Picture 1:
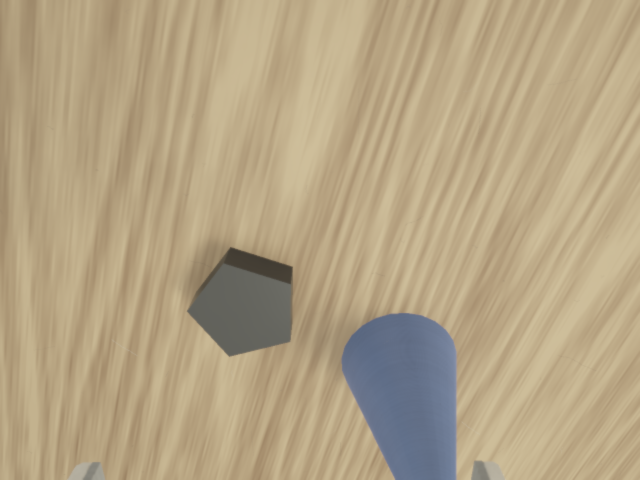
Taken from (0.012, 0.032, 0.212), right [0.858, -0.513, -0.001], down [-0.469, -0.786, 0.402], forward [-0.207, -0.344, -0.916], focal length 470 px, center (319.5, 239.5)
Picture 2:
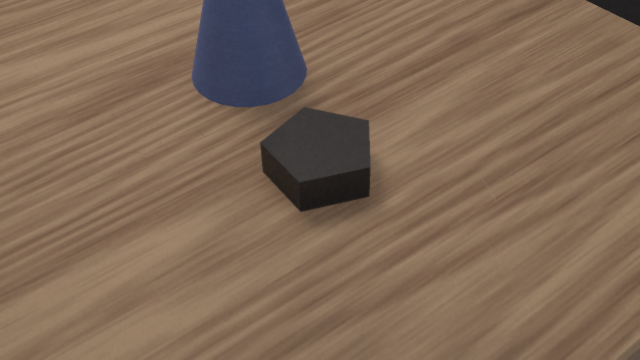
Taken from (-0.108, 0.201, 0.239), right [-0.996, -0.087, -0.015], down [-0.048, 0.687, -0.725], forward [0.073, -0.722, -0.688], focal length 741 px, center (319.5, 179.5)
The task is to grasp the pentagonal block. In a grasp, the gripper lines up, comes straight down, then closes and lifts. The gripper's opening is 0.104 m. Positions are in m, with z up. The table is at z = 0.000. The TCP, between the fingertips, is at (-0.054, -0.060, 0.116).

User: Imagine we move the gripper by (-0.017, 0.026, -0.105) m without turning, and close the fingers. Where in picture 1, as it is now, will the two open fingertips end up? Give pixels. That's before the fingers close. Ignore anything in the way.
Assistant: (133, 262) and (351, 261)

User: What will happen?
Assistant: It slips out as the fingers close.
